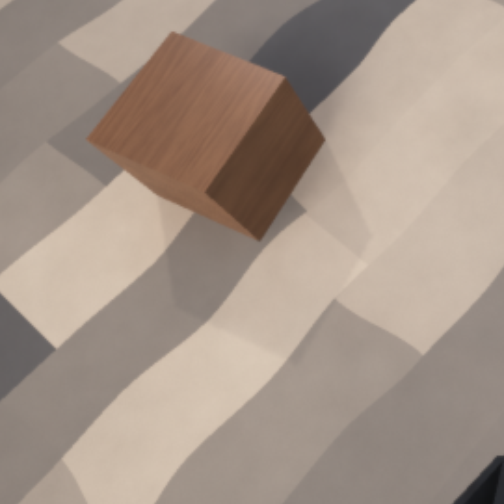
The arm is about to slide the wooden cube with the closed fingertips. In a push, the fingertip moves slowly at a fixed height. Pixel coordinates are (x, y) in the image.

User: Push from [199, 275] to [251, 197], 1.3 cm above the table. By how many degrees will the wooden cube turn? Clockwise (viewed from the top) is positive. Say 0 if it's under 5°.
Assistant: -17
